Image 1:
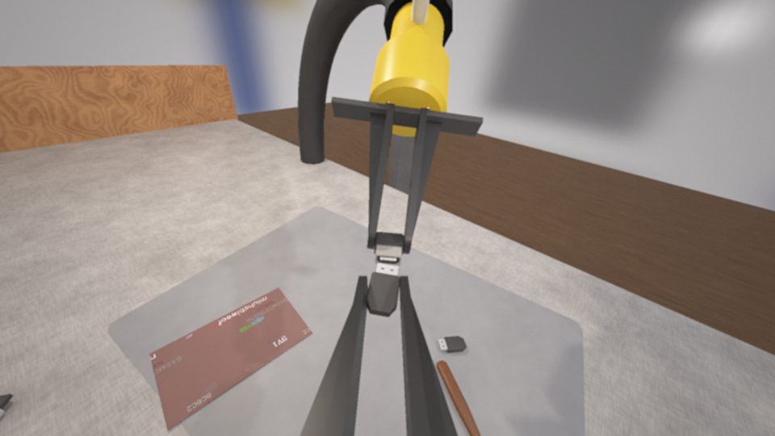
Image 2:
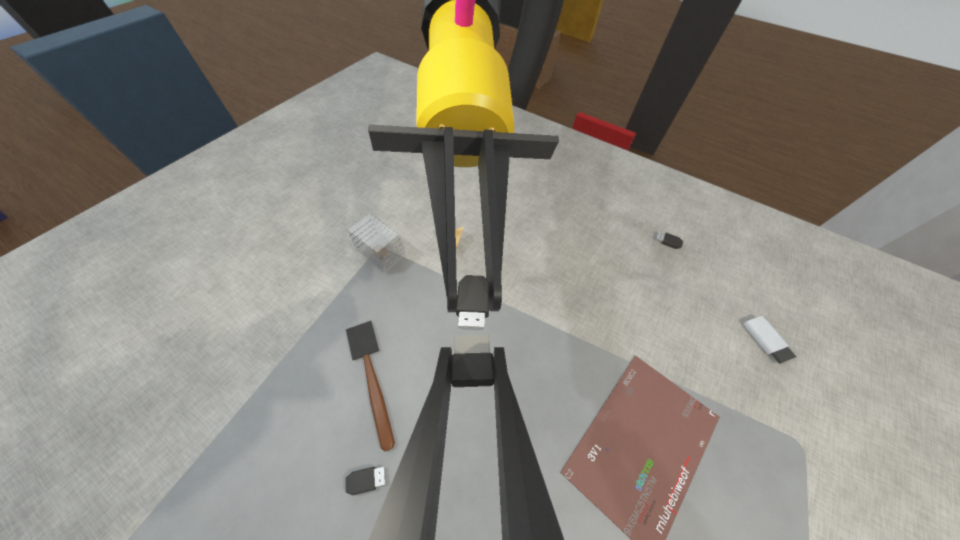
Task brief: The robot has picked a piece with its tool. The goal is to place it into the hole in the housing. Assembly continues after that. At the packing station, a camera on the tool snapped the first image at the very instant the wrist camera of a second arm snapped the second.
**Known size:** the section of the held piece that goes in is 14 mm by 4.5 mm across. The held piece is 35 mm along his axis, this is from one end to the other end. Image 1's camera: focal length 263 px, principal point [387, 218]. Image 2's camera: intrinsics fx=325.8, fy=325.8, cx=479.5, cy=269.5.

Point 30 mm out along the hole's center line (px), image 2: [470, 290]
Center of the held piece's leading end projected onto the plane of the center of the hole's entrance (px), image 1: [388, 260]
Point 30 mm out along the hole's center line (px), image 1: [386, 295]
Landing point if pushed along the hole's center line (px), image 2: [471, 338]
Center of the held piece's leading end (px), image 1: [387, 266]
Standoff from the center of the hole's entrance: 6.0 mm
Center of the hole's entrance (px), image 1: [388, 260]
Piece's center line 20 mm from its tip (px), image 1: [383, 291]
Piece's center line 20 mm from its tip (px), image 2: [473, 298]
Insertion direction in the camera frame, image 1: [0.04, -0.59, 0.81]
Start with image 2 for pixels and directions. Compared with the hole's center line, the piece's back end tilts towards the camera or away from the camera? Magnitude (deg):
5° away
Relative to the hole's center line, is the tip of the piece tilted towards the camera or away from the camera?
Towards
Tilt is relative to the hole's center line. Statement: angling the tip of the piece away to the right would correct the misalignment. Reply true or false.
true
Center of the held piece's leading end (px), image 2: [471, 328]
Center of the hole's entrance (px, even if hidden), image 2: [471, 338]
